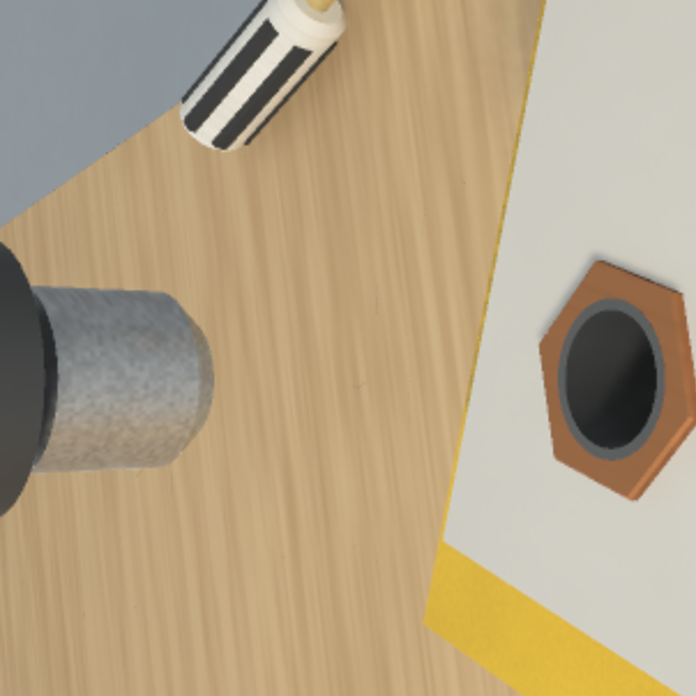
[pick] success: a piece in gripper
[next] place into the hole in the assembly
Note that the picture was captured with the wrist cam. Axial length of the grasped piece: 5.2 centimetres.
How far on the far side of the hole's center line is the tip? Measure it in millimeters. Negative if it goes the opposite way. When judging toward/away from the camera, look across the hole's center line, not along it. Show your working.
Tip at (184, 379), hole at (610, 379)
Gap along the axis ≈ 43.5 mm
Pushed straight in, it lands at (610, 379)
Its miss has a component of 0.7 px nearer to the camera
Scale that way ≈ 6.18 px/mm
Offset = 0.7 / 6.18 = 0.1 mm
Answer: -0.1
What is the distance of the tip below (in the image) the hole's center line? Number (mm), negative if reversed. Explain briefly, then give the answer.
Tip at (184, 379), hole at (610, 379)
Gap along the axis ≈ 43.5 mm
Pushed straight in, it lands at (610, 379)
Its miss has a component of 0.1 px toward the bottom of the picture
Scale that way ≈ 9.38 px/mm
Offset = 0.1 / 9.38 = 0.0 mm
Answer: 0.0
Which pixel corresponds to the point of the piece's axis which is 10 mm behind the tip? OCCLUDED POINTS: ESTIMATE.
(45, 379)
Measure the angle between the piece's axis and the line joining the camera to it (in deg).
65°
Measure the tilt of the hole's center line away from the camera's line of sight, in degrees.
51°
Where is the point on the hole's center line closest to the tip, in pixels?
(183, 379)
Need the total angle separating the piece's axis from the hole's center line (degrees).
0°
